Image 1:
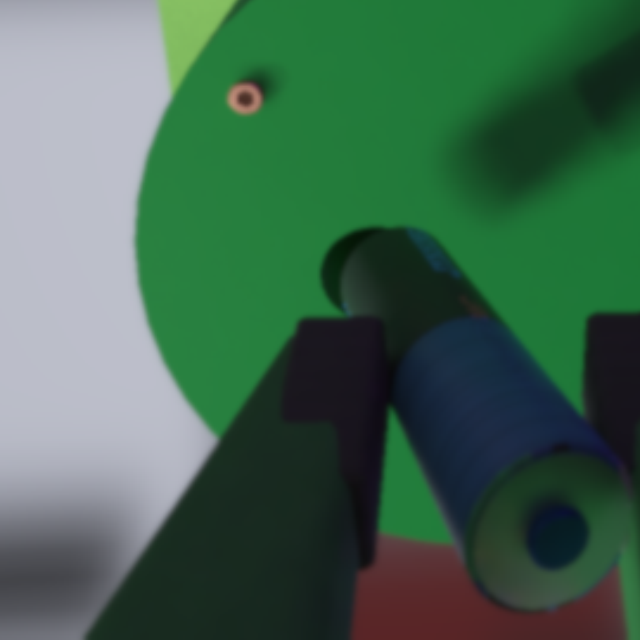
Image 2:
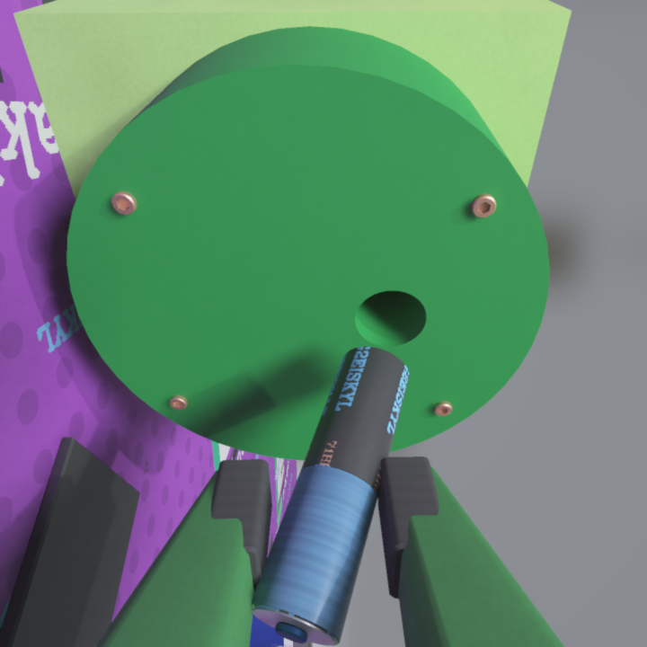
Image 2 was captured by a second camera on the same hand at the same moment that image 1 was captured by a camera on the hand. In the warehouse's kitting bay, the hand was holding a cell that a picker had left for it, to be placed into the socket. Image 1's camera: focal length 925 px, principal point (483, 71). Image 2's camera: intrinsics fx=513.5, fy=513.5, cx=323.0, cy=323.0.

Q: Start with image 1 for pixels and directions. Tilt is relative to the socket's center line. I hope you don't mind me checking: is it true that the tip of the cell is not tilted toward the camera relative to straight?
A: Yes
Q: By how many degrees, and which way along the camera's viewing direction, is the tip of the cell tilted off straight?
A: 11° away from the camera
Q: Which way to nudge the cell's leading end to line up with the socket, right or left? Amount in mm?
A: Left, 2.7 mm
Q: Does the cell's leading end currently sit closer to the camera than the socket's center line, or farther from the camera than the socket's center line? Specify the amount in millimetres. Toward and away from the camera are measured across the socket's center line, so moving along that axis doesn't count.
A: Closer, 5.8 mm
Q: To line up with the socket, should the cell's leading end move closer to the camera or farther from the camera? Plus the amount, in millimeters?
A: Farther, 5.8 mm
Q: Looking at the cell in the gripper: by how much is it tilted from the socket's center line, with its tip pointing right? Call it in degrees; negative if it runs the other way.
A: -15
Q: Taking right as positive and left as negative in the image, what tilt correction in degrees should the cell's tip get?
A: 15°
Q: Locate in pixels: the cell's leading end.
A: (396, 279)
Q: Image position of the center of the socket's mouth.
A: (376, 275)
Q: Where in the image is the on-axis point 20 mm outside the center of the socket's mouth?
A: (368, 370)
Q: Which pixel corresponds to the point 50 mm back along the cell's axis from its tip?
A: (554, 532)
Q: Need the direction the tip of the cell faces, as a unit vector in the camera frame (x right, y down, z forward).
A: [-0.33, -0.17, 0.93]
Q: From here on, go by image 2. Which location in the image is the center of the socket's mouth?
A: (390, 319)
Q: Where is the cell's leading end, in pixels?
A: (375, 368)
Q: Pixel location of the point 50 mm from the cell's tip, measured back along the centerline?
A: (292, 627)
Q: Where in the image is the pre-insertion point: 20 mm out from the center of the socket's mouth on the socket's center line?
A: (397, 386)
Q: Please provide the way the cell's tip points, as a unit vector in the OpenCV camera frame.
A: [0.31, -0.71, 0.63]
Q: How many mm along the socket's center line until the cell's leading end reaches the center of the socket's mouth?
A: 9.6 mm
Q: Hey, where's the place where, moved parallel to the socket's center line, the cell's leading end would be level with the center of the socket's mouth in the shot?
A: (374, 338)
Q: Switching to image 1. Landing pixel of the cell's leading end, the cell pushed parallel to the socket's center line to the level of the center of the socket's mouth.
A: (398, 240)
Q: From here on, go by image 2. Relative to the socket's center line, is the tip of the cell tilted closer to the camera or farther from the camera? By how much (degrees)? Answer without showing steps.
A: Closer, 7°
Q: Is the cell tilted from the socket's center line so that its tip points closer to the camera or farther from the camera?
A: Closer
